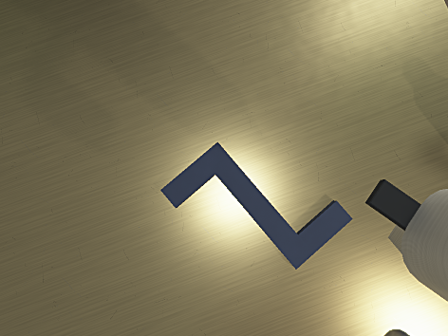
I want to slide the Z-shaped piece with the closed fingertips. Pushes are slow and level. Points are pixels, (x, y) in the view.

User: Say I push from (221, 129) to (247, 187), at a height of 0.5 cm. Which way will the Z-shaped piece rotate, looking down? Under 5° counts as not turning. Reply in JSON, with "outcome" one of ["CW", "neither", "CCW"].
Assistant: {"outcome": "CCW"}
